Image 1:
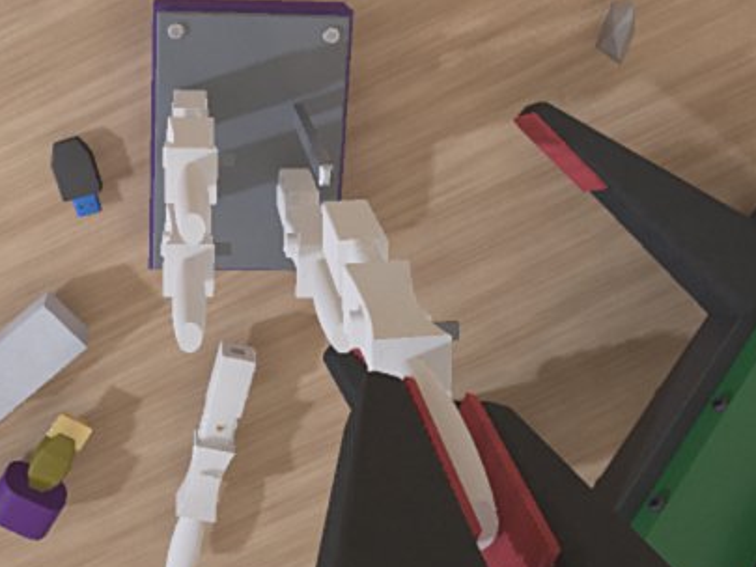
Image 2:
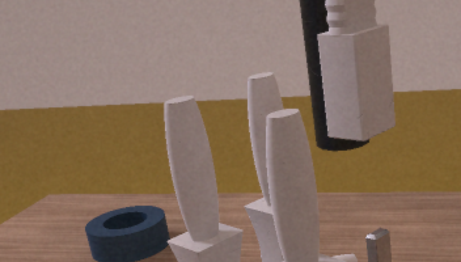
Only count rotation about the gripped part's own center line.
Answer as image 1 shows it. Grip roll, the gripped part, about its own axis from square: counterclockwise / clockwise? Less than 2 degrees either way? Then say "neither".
counterclockwise
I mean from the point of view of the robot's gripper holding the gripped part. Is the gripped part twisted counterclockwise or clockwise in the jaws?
counterclockwise
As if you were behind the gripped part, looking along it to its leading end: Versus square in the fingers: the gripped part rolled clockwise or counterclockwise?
counterclockwise
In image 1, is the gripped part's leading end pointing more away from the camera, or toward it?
away
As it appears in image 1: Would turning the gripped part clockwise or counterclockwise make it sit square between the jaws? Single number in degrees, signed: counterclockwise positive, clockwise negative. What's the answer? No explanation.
-21
